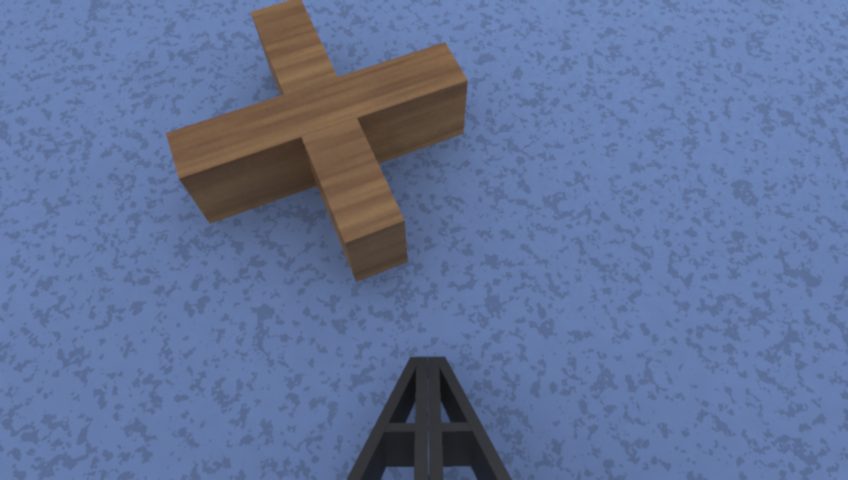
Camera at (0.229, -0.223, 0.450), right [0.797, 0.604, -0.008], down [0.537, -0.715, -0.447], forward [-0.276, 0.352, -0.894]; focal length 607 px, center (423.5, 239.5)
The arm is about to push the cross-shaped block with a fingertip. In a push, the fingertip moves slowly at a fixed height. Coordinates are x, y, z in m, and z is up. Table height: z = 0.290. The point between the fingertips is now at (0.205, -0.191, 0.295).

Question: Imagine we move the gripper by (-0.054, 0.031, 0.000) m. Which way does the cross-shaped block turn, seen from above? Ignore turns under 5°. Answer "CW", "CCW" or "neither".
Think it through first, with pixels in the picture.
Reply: The push goes from (427, 372) to (346, 183).
In the picture, it goes mostly up.
The center of mass is at (326, 133). Projected to the push's height, it's at (330, 148).
The push's line passes through the center of mass.
Pushing up, through the center of mass, slides it with almost no turn.
Answer: neither
